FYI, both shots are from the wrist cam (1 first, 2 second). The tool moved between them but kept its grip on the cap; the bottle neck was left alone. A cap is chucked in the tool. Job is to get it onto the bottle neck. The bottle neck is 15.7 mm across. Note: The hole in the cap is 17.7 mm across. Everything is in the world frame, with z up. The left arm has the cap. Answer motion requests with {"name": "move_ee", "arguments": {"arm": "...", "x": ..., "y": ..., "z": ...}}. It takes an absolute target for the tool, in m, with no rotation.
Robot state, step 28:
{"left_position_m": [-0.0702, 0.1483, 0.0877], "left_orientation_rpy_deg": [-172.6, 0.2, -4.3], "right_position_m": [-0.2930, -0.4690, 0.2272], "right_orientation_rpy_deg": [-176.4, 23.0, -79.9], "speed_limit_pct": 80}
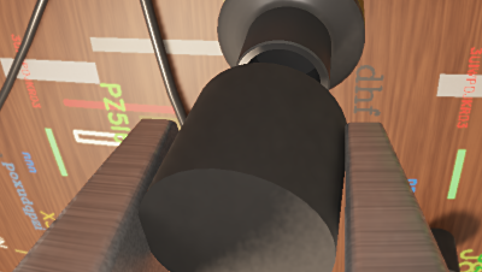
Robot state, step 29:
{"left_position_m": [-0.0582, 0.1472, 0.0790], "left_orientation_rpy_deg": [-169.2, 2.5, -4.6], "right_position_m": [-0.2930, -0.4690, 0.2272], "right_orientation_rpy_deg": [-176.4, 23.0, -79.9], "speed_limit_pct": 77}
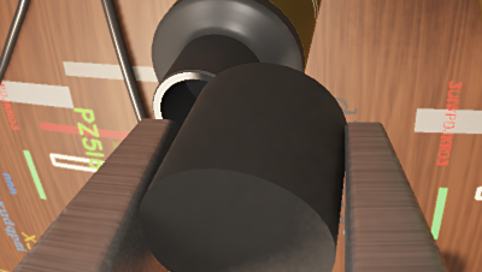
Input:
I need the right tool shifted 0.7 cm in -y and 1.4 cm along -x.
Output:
{"name": "move_ee", "arguments": {"arm": "right", "x": -0.3070, "y": -0.4760, "z": 0.2272}}
